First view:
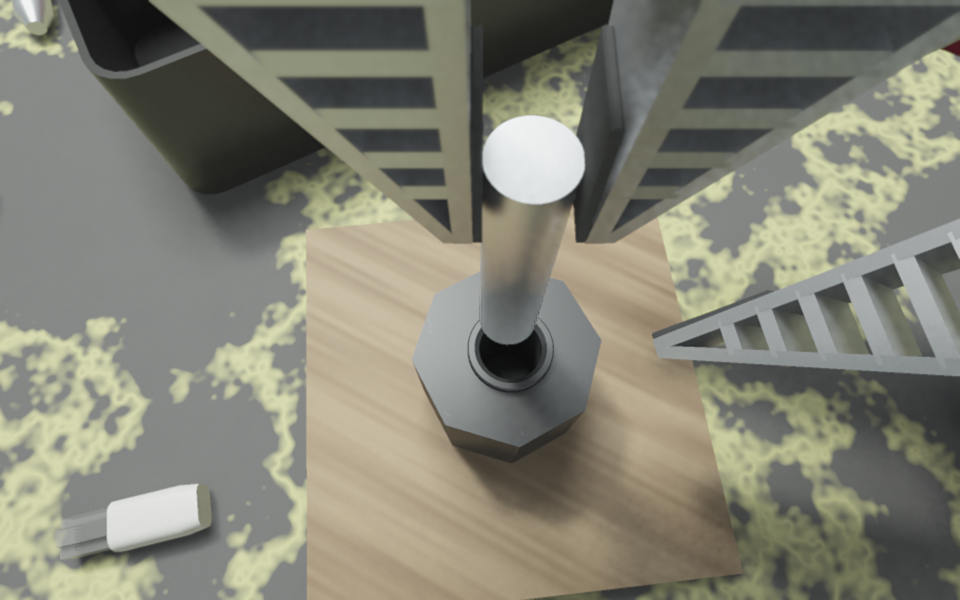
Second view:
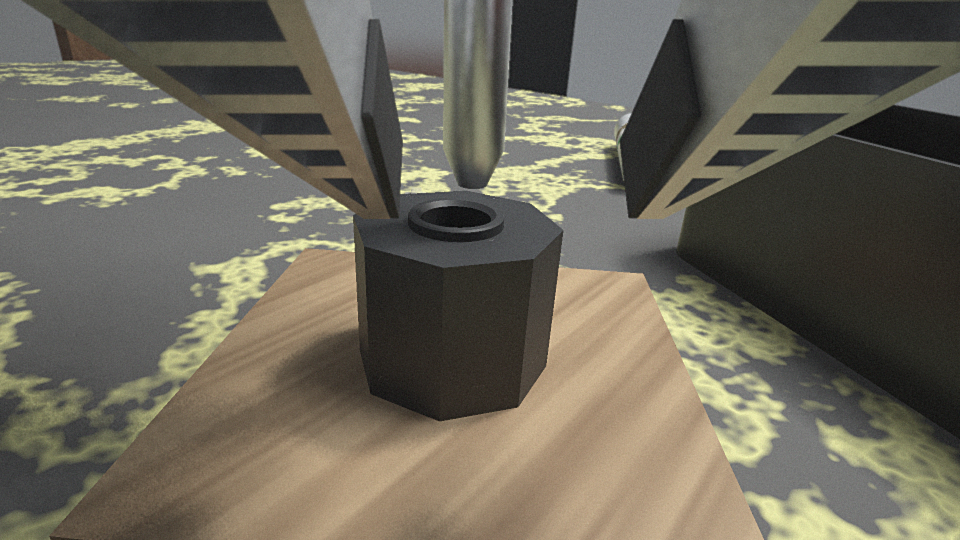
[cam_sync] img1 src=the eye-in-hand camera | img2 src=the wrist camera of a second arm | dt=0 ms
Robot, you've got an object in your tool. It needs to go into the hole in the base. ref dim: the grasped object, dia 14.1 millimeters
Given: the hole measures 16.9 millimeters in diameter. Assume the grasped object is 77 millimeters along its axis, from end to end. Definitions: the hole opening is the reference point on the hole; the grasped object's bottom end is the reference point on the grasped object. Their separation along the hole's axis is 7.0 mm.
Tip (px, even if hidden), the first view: (506, 327)
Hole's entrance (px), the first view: (510, 347)
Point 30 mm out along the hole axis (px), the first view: (517, 308)
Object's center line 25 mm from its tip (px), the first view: (511, 292)
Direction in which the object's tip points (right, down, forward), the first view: [-0.01, 0.35, 0.94]
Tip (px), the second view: (472, 184)
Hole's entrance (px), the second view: (456, 212)
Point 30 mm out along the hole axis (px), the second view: (461, 82)
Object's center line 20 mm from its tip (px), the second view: (475, 97)
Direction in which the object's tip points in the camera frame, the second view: [-0.03, 0.90, 0.44]
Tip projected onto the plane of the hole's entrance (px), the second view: (471, 212)
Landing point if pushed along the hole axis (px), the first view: (505, 335)
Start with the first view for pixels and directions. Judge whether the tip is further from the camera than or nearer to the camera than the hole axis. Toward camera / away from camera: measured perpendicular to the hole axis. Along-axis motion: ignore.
Further
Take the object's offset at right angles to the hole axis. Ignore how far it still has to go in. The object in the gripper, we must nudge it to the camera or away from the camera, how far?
To the camera, 3 mm.
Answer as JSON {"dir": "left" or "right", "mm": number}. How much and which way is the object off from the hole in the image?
{"dir": "left", "mm": 2}
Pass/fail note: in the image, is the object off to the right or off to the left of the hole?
Off to the left
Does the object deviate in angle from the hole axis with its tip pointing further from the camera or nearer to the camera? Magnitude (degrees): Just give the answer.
1 degree further
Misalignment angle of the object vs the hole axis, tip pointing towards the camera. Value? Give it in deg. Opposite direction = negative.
-1
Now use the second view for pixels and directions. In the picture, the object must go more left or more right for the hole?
More left
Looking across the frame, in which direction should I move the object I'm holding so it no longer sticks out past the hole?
To the left.
